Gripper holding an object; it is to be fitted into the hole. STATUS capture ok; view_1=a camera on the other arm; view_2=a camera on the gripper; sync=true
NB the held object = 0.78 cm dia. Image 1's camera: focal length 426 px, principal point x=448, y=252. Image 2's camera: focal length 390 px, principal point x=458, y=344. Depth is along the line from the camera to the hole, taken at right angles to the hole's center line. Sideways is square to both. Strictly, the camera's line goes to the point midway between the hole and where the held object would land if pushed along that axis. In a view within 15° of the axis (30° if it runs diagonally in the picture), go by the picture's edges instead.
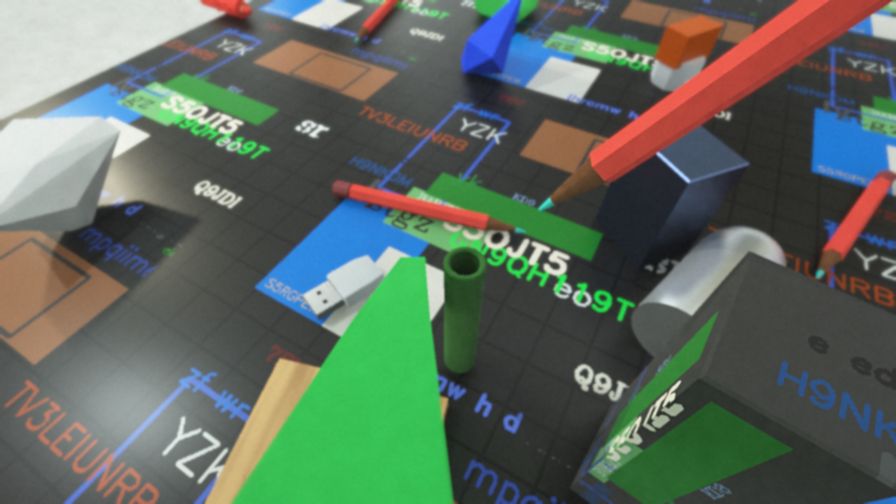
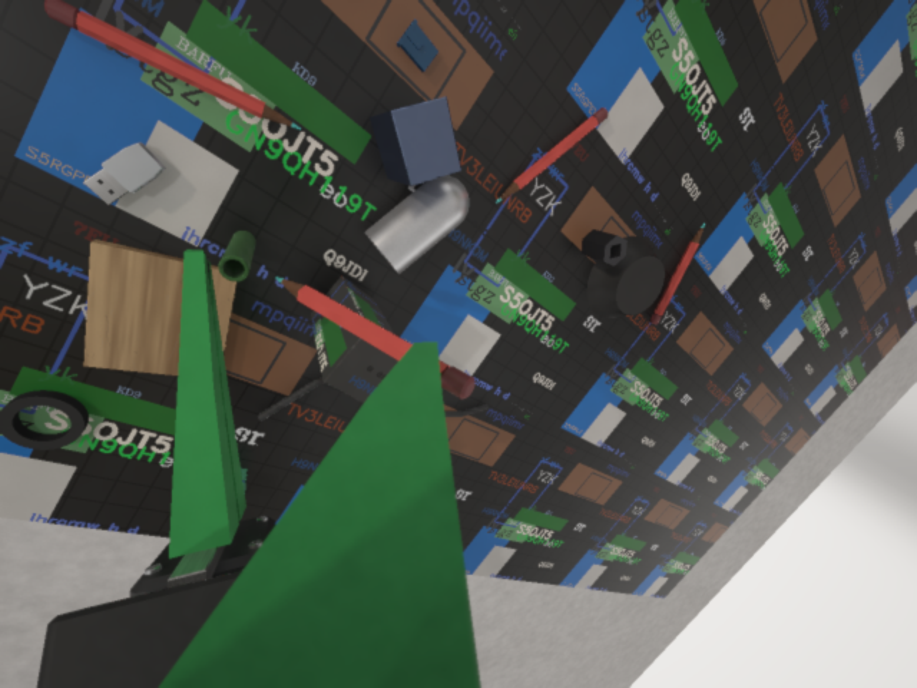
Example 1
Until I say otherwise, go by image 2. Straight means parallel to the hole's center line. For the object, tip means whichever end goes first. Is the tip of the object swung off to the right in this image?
No.

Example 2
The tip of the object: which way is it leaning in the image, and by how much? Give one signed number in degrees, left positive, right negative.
35°
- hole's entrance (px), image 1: x=465, y=262
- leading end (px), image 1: x=539, y=209
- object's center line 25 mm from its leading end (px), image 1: x=629, y=148
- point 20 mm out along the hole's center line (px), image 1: x=468, y=210
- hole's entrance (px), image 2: x=233, y=269
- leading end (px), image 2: x=276, y=277
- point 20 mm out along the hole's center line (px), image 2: x=228, y=282
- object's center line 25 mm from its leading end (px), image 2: x=316, y=300
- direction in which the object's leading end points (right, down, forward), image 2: [-0.81, -0.43, 0.41]
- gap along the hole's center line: 19 mm
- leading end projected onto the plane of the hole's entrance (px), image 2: x=277, y=266
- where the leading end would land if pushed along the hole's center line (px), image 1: x=528, y=257
